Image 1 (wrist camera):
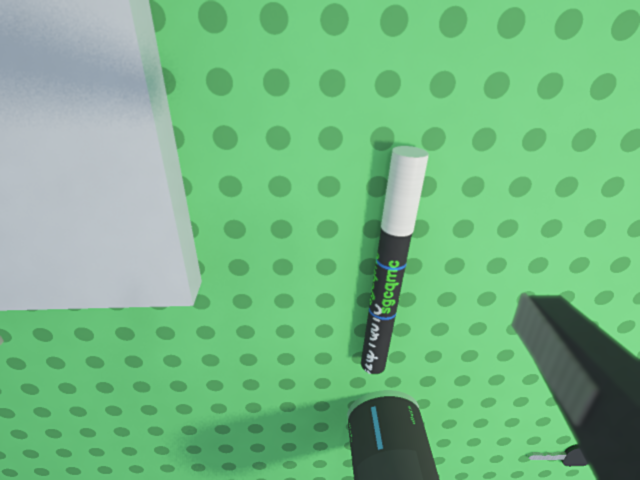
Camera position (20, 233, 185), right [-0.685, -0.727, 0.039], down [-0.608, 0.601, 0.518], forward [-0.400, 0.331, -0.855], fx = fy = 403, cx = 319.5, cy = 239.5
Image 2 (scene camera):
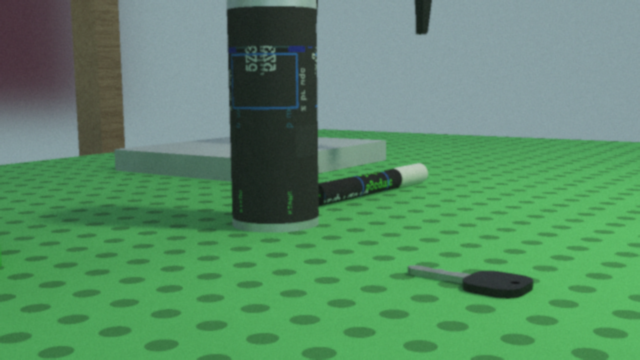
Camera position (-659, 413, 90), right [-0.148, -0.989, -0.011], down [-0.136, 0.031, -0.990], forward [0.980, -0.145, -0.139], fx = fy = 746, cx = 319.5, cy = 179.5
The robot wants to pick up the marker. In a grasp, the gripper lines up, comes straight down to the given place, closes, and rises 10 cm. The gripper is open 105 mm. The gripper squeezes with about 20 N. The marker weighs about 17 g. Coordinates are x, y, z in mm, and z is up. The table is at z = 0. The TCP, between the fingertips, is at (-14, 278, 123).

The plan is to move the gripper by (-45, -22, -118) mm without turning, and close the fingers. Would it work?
Yes.

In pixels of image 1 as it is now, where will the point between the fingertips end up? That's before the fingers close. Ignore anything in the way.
(382, 174)

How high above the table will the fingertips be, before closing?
5 mm
